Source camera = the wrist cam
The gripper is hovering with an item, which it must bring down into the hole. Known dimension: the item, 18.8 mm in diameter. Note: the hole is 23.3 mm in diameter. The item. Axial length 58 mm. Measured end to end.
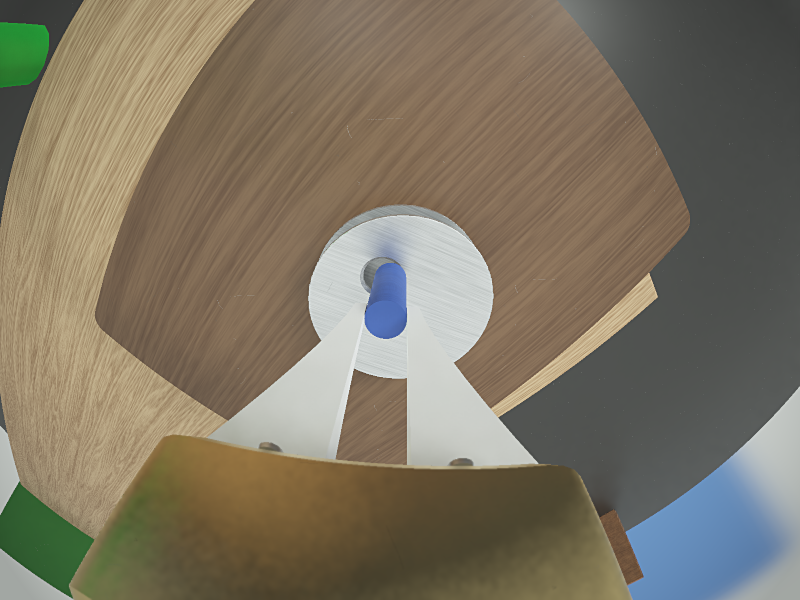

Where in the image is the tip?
(390, 277)

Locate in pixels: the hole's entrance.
(382, 277)

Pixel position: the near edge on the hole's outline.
(381, 259)

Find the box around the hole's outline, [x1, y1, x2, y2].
[363, 259, 401, 294]

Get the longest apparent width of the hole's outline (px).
38 px

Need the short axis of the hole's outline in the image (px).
35 px

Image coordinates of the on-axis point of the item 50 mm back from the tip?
(386, 312)

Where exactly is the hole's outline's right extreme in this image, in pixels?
(401, 277)

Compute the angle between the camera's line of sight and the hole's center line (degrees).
25°

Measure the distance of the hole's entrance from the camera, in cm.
20.8 cm

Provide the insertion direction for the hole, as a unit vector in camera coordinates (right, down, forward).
[-0.04, -0.48, 0.88]

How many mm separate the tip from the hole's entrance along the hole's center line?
2.7 mm

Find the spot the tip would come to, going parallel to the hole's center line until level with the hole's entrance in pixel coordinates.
(390, 276)

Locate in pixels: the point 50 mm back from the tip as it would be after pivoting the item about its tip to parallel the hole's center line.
(392, 323)

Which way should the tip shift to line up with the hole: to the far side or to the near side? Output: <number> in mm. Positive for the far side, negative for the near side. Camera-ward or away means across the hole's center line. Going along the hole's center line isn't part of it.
0.9

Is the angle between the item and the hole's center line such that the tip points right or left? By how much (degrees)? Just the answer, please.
right, 3°

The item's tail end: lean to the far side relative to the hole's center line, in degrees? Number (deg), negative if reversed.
-6

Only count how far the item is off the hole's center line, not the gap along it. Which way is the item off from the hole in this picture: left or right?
right

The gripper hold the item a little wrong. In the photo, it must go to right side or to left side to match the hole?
Left side
